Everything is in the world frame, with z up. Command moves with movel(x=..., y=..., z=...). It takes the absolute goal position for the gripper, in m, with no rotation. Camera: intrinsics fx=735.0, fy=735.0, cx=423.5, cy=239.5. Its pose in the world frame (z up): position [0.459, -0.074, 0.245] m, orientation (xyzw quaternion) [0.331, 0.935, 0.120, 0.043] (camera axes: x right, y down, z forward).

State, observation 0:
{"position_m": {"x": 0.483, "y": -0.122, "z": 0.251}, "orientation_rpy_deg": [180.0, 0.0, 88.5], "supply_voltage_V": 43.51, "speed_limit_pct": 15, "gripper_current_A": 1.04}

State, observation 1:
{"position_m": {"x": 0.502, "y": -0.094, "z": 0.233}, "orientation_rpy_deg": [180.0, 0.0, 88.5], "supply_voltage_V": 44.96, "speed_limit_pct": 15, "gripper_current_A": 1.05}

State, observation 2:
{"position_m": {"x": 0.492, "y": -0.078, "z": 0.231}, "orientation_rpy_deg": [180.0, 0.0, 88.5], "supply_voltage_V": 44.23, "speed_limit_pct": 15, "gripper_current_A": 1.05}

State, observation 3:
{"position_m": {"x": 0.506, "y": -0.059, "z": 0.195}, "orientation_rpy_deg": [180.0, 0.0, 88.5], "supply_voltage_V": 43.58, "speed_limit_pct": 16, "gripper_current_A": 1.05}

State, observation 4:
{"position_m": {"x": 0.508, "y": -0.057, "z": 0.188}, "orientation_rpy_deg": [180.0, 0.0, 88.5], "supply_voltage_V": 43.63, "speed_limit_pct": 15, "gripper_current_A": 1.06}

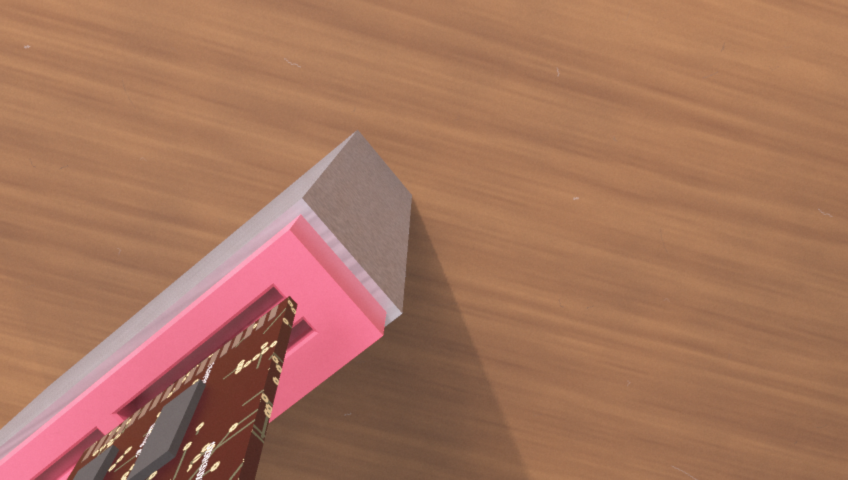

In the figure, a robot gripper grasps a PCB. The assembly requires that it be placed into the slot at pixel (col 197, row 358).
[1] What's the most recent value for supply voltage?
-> 43.63 V

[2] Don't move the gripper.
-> movel(x=0.508, y=-0.057, z=0.188)

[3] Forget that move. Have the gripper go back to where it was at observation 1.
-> movel(x=0.502, y=-0.094, z=0.233)
